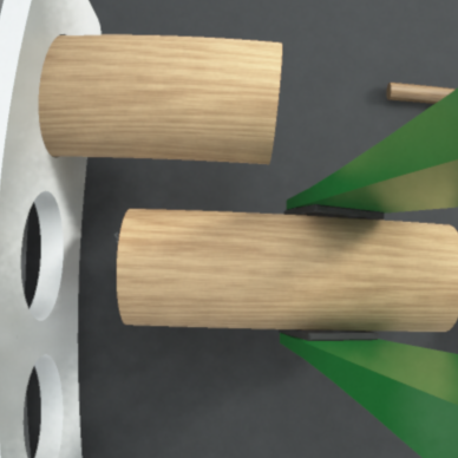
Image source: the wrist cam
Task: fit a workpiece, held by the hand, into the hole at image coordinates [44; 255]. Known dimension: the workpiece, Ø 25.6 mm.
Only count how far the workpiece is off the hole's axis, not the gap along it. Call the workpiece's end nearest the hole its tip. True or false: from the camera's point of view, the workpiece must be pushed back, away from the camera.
False

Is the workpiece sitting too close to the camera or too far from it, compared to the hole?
Too far

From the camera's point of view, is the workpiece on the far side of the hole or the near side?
The far side

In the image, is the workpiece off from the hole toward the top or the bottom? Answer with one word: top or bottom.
bottom

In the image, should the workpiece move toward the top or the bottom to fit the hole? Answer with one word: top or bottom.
top

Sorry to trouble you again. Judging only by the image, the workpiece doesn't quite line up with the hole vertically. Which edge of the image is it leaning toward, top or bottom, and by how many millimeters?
Bottom, 2 mm
